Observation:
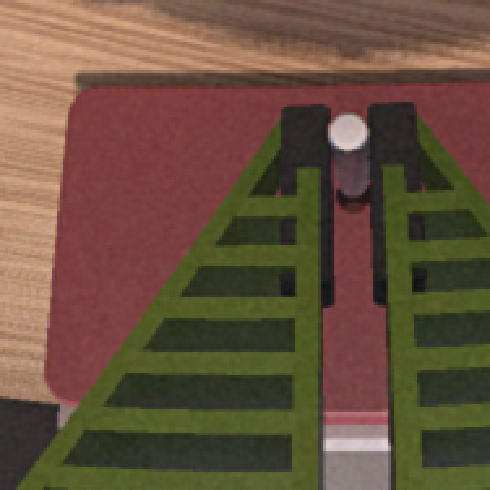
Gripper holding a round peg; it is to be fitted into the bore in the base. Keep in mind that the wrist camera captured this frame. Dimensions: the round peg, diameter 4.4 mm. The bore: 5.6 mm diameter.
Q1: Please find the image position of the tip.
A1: [353, 182]
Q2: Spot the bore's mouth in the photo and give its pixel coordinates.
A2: [353, 193]
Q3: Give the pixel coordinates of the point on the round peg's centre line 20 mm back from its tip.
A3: [351, 164]
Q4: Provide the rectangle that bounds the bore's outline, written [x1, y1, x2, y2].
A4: [336, 177, 371, 210]
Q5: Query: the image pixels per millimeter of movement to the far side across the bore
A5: 6.0
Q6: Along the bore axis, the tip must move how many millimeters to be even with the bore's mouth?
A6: 9.6 mm
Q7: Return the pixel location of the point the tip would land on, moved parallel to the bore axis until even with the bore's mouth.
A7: [353, 199]
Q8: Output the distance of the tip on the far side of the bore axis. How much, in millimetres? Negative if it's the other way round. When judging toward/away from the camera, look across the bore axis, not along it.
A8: -1.0
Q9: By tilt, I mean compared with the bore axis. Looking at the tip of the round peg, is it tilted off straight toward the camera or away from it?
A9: Away
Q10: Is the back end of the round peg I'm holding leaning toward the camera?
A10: Yes.
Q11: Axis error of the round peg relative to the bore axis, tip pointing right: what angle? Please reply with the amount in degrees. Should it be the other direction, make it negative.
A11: 0
